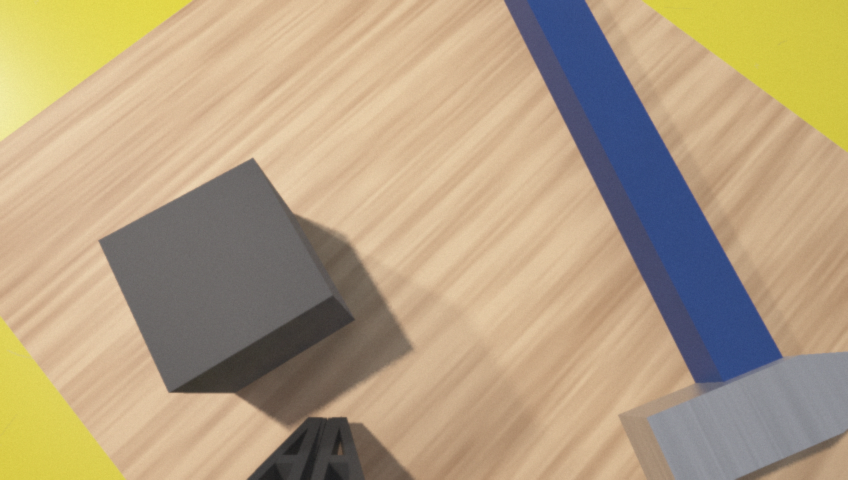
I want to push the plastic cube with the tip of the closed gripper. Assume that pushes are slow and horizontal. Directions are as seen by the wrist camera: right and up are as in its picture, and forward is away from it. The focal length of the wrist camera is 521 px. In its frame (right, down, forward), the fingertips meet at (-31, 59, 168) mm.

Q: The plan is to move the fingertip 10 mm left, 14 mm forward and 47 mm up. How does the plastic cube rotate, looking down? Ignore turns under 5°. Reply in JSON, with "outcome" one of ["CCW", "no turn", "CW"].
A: {"outcome": "CCW"}

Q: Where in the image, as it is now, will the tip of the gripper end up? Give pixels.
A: (306, 275)

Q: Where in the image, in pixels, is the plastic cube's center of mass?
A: (242, 285)

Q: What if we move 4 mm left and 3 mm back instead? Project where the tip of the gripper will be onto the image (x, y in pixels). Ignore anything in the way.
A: (313, 426)

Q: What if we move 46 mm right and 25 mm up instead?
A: (471, 344)

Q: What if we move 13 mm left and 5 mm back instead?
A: (283, 427)
